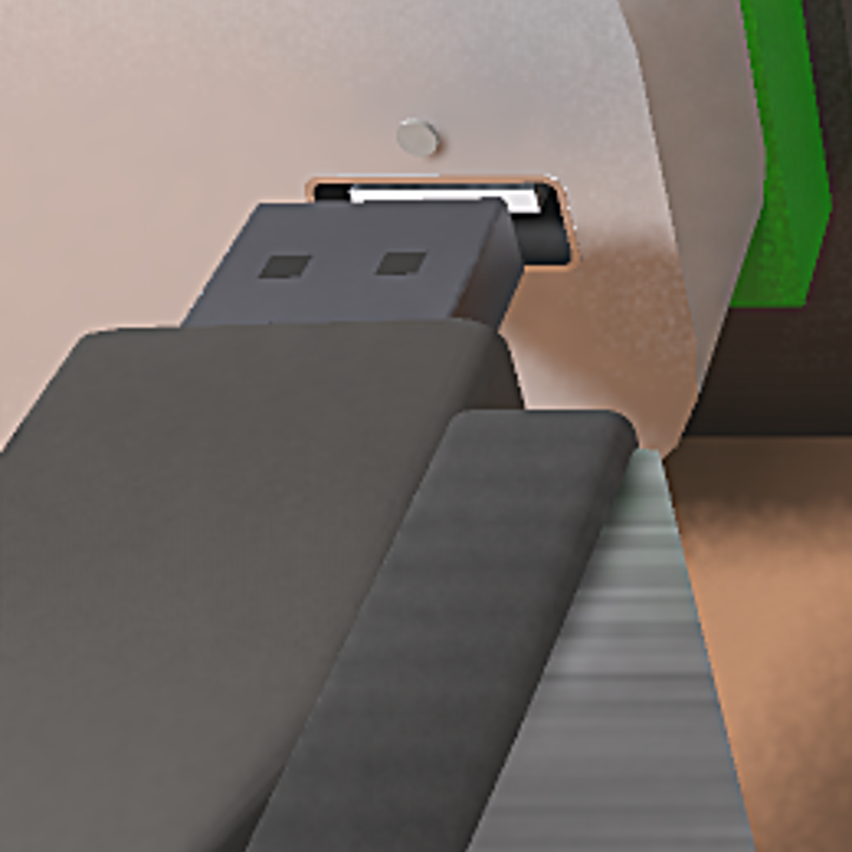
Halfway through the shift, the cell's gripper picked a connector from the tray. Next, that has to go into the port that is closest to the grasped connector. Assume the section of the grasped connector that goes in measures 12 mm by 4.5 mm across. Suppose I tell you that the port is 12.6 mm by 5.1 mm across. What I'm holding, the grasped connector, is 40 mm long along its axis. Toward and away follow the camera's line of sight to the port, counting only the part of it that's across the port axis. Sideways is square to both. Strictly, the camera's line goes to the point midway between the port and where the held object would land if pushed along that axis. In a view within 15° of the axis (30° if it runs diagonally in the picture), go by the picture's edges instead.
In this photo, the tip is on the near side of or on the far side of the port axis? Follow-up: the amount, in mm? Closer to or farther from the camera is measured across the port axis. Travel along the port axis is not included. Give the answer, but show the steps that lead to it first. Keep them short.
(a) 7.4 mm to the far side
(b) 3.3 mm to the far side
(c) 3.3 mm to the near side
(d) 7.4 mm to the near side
Tip at (392, 236), port at (444, 224)
Gap along the axis ≈ 6.6 mm
Pushed straight in, it lands at (435, 162)
Its miss has a component of 50.8 px to the near side
Scale that way ≈ 15.31 px/mm
Offset = 50.8 / 15.31 = 3.3 mm
So: c

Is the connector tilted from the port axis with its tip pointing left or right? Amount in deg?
1° left

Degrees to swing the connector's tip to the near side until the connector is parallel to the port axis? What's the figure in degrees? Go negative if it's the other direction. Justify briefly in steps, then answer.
If it were straight, the connector would be seen about 40° from end-on
It's seen about 39° from end-on
Its back end leans 40 - 39 = 1° to the near side, so its tip points to the far side
So: 1
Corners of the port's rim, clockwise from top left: (309, 183), (555, 182), (574, 264), (336, 265)
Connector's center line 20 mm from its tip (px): (248, 509)
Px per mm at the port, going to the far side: 15.0
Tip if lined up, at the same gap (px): (403, 299)
